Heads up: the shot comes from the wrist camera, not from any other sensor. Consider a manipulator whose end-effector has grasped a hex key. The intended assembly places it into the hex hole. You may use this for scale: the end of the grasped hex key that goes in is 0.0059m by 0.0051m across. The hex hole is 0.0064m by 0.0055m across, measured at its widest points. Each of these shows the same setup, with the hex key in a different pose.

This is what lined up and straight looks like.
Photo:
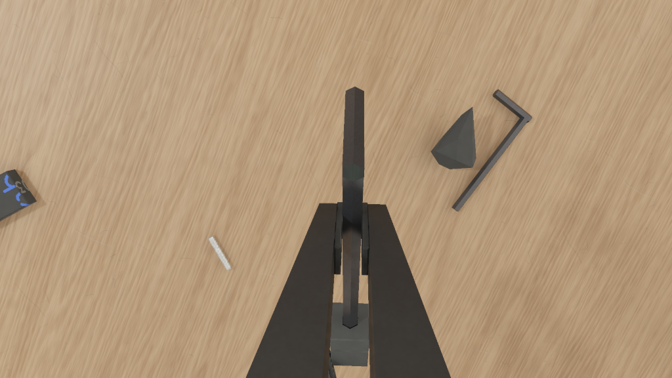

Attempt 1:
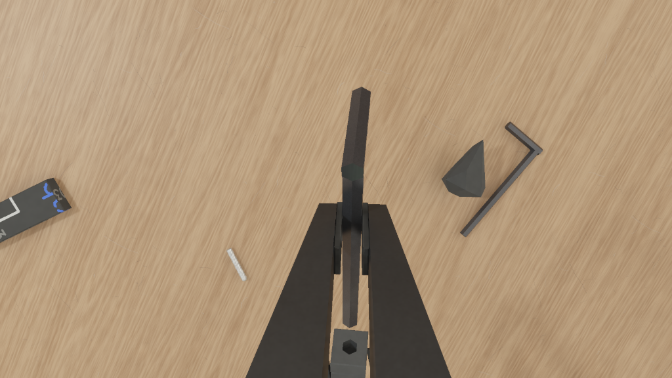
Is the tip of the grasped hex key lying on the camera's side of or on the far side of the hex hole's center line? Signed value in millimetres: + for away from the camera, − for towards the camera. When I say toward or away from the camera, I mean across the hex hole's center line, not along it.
0.0
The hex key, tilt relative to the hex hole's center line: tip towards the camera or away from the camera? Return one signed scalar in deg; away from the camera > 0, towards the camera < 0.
-0.1
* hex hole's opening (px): [349, 346]
